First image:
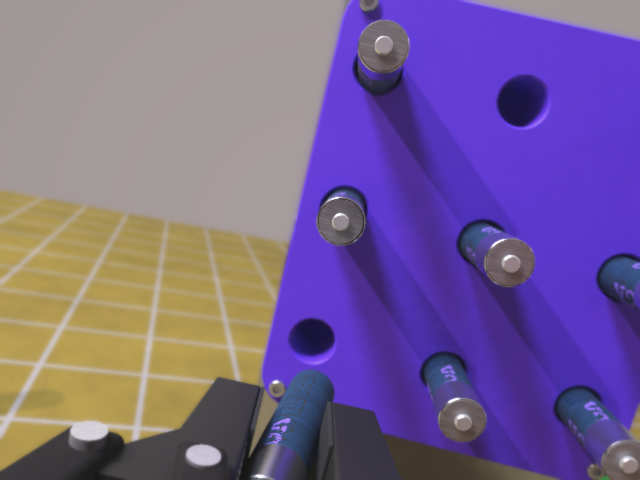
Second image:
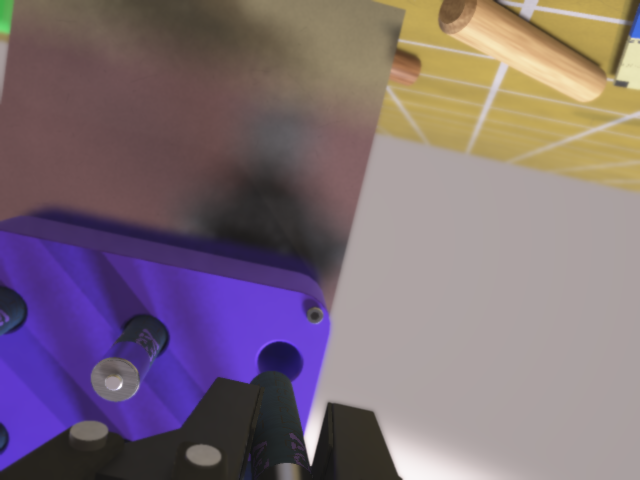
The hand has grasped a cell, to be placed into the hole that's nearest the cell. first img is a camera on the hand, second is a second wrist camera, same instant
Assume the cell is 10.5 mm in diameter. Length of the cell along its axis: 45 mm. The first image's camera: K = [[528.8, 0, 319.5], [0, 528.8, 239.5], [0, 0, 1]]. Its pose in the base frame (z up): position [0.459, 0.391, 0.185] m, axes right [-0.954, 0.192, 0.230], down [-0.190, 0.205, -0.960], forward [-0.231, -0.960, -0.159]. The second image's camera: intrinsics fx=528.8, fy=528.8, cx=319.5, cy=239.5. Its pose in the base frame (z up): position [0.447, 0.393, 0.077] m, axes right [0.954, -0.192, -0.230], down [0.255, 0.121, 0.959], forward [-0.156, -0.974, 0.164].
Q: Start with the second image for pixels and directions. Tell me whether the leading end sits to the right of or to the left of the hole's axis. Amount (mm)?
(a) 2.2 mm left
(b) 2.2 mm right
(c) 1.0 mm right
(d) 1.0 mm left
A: a
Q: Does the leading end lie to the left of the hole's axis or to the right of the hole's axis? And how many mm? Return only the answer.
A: 2.2 mm left
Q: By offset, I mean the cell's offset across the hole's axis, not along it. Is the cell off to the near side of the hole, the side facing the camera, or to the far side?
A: near
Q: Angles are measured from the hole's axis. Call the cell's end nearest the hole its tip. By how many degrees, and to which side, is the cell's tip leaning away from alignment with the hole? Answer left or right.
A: 5 degrees, left
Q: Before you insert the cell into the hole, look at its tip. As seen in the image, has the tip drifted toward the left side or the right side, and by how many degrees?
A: The left side, 5 degrees
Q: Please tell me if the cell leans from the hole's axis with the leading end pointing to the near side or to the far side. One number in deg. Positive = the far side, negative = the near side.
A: -1
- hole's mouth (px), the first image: (312, 341)
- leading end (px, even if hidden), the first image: (312, 391)
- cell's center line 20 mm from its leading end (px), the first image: (294, 432)
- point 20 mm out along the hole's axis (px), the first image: (304, 369)
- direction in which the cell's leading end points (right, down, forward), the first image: [0.16, -0.12, 0.98]
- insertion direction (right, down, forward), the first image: [0.08, -0.15, 0.99]
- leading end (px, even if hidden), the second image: (270, 391)
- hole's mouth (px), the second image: (279, 362)
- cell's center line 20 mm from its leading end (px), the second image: (277, 441)
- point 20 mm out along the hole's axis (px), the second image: (279, 397)
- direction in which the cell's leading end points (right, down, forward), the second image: [-0.16, -0.21, 0.97]
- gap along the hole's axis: 23.7 mm
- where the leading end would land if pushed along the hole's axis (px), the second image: (271, 350)
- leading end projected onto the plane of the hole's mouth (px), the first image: (319, 353)
